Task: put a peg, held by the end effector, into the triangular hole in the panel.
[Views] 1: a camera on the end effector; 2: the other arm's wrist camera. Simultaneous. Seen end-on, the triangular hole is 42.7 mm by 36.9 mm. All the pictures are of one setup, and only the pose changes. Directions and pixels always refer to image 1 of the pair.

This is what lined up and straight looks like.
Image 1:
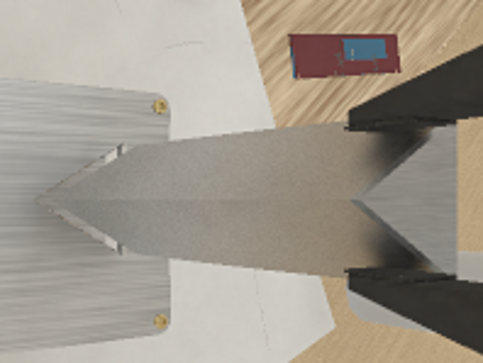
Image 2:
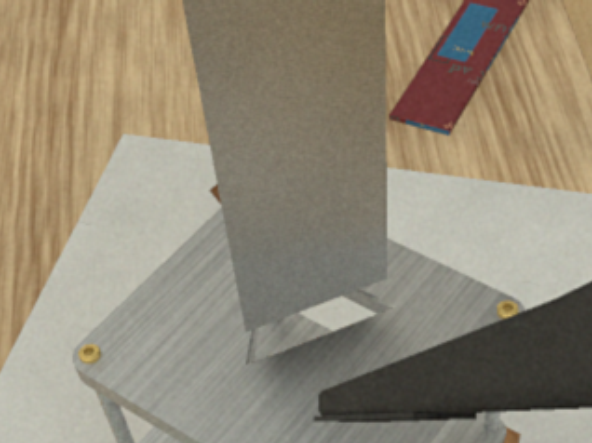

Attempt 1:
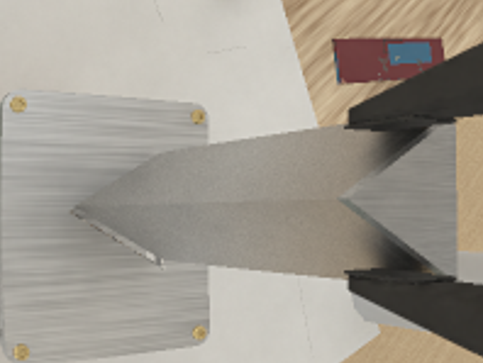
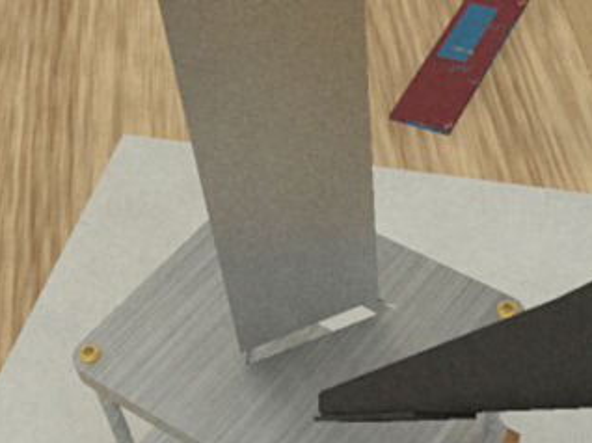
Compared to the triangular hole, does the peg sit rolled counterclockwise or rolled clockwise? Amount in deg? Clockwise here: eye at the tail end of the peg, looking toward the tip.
0°

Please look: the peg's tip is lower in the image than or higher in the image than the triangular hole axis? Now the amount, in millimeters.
2 mm higher
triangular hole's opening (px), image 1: x=133, y=211
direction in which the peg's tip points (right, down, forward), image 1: [-0.69, 0.02, 0.72]

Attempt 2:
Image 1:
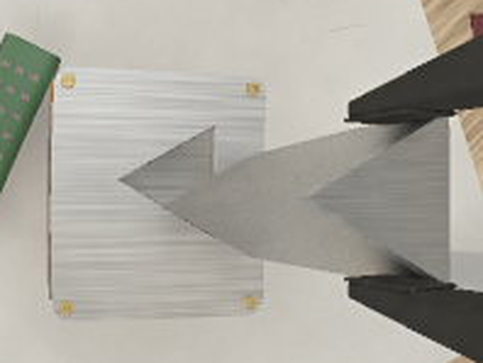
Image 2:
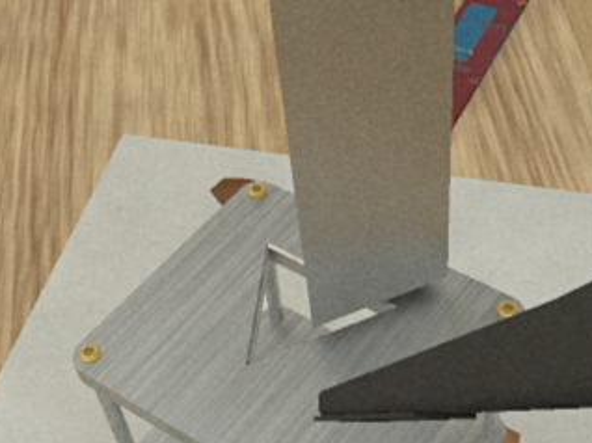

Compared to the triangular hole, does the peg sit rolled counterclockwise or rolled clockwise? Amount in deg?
0°

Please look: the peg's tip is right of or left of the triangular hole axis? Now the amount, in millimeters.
15 mm right
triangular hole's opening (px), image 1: x=182, y=180
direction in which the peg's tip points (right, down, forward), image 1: [-0.45, 0.02, 0.89]
